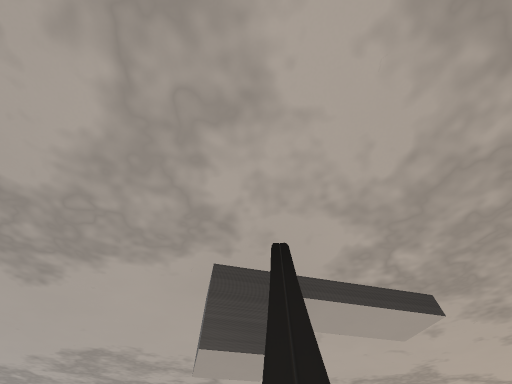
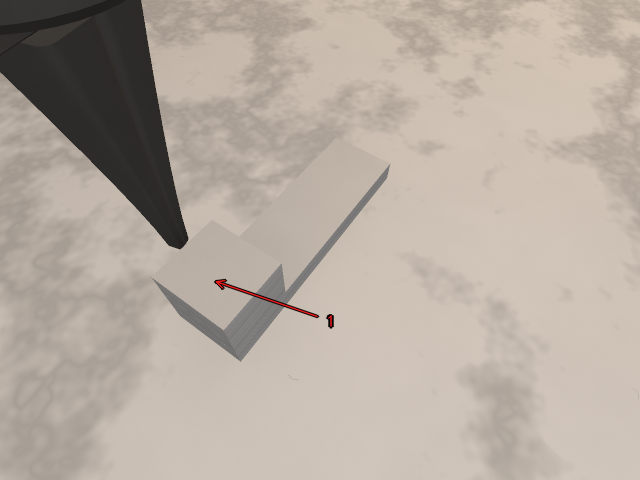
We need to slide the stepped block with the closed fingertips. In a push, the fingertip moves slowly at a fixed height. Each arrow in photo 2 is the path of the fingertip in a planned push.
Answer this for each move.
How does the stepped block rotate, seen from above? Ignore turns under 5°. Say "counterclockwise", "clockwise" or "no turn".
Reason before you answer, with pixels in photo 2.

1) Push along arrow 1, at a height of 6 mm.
Center of mass: [274, 247]
Path: [317, 316] to [216, 281]
Looking along the push, its line passes 24 mm left of the center of mass.
Pushing on the left turns it clockwise.
Answer: clockwise
